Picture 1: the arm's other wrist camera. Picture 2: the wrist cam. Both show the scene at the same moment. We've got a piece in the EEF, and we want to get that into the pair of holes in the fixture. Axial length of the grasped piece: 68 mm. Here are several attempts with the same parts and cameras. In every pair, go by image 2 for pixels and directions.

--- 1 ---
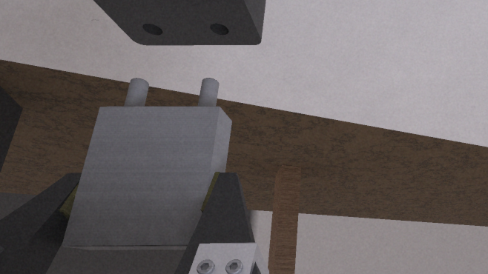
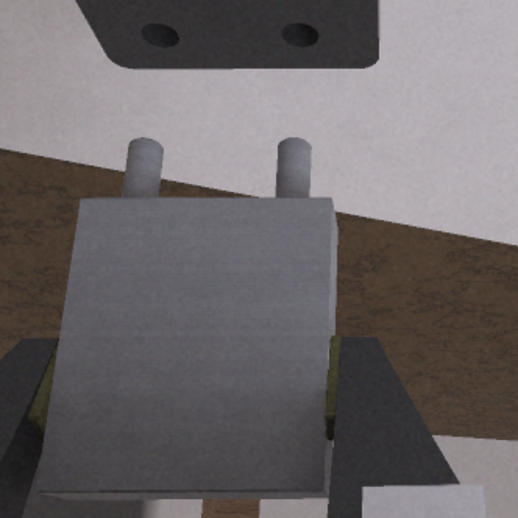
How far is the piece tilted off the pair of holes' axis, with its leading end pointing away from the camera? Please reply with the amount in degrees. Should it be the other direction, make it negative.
0
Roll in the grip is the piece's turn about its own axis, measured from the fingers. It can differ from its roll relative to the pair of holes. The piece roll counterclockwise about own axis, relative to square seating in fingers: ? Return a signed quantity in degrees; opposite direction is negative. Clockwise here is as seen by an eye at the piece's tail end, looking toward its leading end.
0
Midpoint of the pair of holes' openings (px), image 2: [230, 35]

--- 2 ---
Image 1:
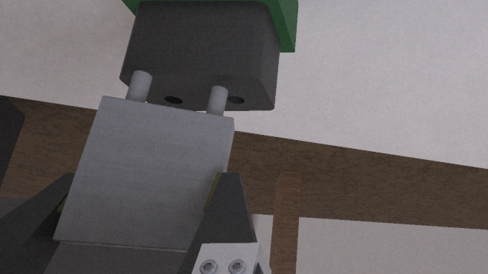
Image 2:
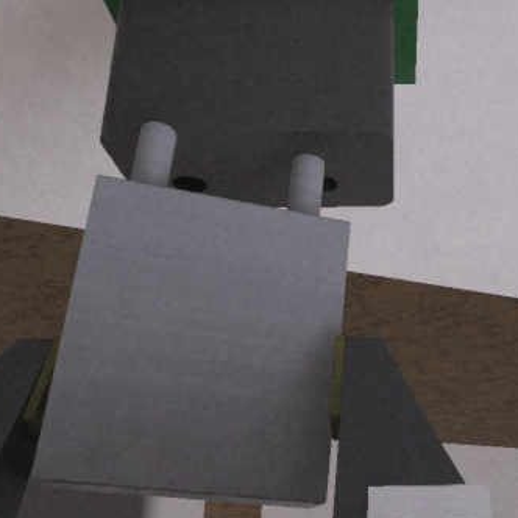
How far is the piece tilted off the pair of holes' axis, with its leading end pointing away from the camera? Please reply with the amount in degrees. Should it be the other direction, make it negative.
-1
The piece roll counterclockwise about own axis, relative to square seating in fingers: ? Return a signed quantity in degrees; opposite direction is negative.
-18
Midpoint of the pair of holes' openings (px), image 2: [255, 184]

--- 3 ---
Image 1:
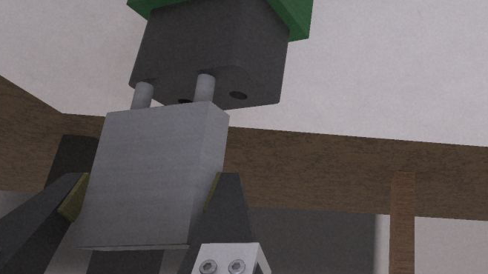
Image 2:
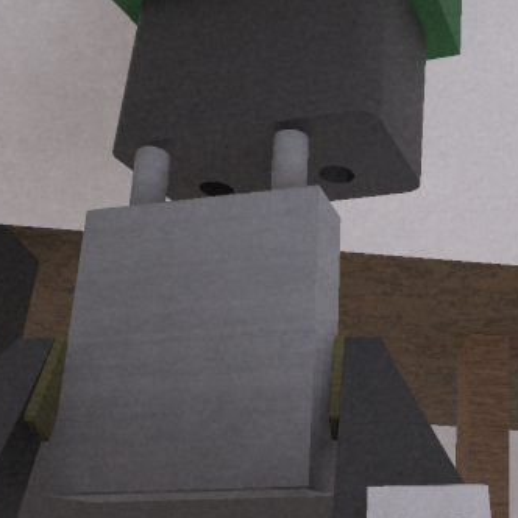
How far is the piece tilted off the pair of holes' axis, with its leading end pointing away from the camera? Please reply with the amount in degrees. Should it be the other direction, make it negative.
1
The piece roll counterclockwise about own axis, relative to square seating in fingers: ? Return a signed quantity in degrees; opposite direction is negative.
12
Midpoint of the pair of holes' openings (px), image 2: [275, 182]
